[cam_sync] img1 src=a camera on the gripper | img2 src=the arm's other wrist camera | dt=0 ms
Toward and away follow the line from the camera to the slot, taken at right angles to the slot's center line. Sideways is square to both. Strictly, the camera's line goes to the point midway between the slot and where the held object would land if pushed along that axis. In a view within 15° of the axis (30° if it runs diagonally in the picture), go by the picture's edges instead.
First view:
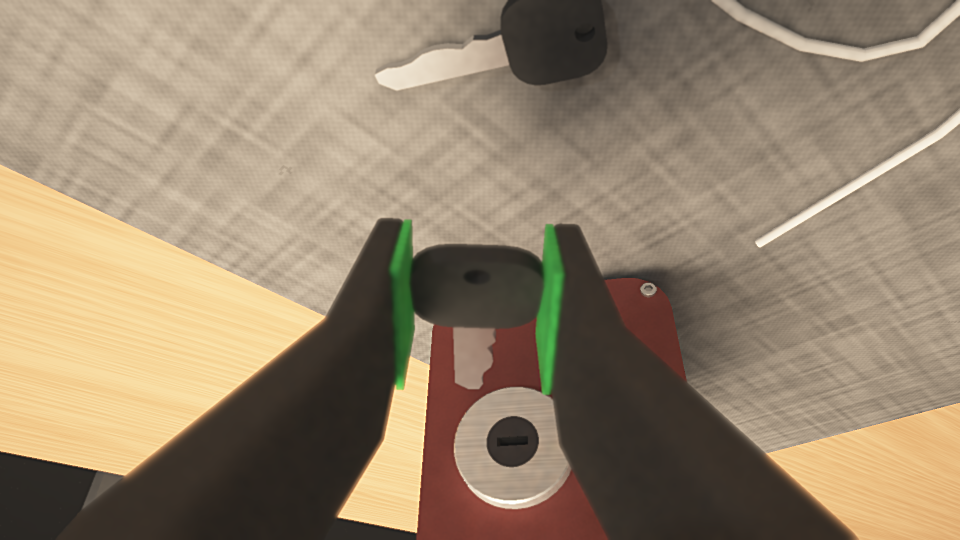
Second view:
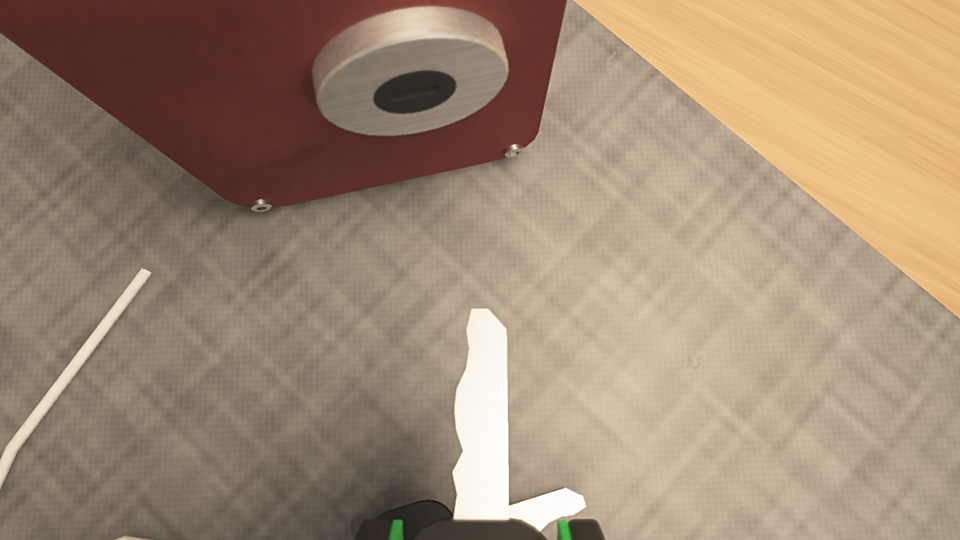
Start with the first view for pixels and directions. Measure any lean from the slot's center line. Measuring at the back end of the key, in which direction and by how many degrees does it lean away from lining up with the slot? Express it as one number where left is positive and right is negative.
-10°

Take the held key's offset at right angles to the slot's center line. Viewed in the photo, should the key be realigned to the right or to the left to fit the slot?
Right

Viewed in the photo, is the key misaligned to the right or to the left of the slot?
Left

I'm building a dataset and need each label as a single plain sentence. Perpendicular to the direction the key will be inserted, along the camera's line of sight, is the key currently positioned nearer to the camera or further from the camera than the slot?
It is positioned nearer to the camera.

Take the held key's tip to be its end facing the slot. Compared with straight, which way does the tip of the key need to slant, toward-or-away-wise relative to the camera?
Toward the camera

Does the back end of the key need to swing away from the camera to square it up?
Yes
